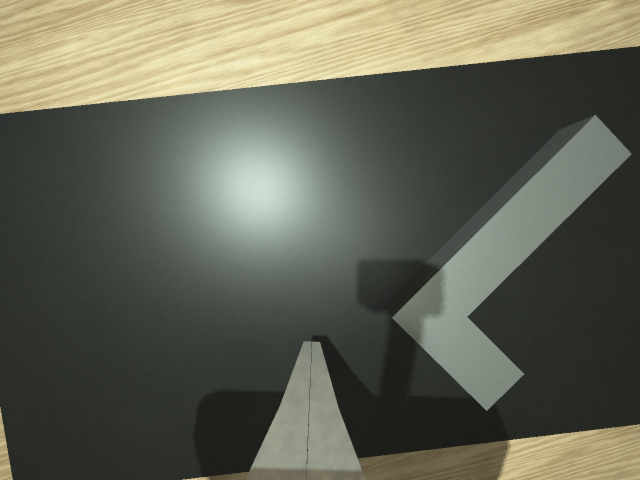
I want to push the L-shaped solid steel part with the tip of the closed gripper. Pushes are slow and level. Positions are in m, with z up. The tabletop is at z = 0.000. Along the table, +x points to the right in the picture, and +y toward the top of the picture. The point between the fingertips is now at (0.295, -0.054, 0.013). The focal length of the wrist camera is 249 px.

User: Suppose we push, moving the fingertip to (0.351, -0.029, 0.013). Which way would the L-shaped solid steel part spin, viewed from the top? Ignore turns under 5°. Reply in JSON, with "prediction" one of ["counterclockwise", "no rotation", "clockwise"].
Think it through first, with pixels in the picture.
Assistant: The push goes from (311, 344) to (423, 296).
In the picture, it goes mostly right.
The center of mass is at (490, 263). Projected to the push's height, it's at (497, 265).
The push's line passes through the center of mass.
Pushing right, through the center of mass, slides it with almost no turn.
Answer: {"prediction": "no rotation"}
